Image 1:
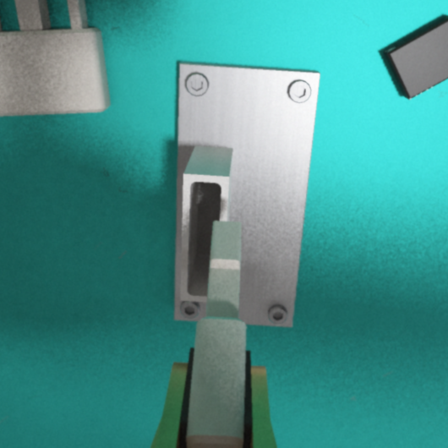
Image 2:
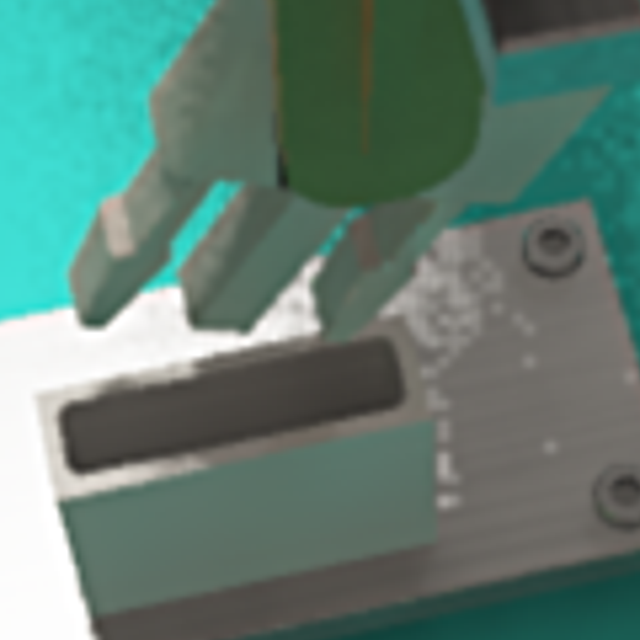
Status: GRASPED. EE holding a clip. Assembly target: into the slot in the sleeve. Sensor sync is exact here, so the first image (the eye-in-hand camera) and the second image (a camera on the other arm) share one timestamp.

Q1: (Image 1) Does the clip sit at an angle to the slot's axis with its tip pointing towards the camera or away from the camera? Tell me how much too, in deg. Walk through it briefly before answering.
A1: Tip at [225, 256]
30 mm back along its center line: [219, 374]
If it were straight, that would be at [218, 324]
The difference has a component of 60.6 px away from the camera
At about 4.15 px/mm, that's 60.6 / 4.15 = 14.6 mm
Its rear end leans asin(14.6 / 30) = 29° that way, so its tip points towards the camera
So: Towards, 29°
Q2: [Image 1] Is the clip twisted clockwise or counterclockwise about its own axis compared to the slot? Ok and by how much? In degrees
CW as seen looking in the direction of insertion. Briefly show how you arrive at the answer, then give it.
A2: Across its tip, its midline runs from [212, 256] to [239, 257]
Matched to the slot, that would run from [212, 256] to [239, 257]
So it's rolled about 0°
So: 0°
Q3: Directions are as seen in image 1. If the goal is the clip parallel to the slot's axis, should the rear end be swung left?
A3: Yes
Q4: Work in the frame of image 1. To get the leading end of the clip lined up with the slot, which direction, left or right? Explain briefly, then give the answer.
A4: Tip at [225, 256], slot at [203, 241]
Gap along the axis ≈ 8.7 mm
Pushed straight in, it lands at [227, 242]
Its miss has a component of 23.6 px right
Scale that way ≈ 3.8 px/mm
Offset = 23.6 / 3.8 = 6.2 mm
So: Left
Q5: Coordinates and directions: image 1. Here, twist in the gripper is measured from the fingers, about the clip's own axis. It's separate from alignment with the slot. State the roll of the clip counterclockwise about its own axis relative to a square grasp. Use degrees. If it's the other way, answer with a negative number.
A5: 0
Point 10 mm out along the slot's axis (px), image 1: [200, 258]
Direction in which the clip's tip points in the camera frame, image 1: [0.02, -0.76, 0.65]
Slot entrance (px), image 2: [231, 405]
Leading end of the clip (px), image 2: [210, 305]
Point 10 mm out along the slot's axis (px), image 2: [224, 358]
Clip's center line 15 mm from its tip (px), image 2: [279, 218]
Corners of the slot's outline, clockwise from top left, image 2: [53, 404], [391, 332], [410, 406], [67, 479]
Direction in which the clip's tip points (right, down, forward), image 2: [-0.43, 0.56, 0.70]
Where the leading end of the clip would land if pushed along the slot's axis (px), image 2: [217, 347]
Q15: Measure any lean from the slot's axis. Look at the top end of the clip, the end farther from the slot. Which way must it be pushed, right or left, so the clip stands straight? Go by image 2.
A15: Left
